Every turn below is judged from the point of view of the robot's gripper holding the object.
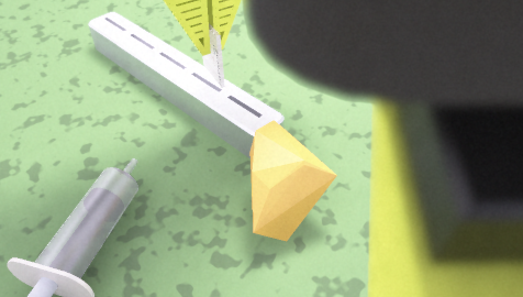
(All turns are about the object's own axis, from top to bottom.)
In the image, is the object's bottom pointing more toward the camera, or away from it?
Away
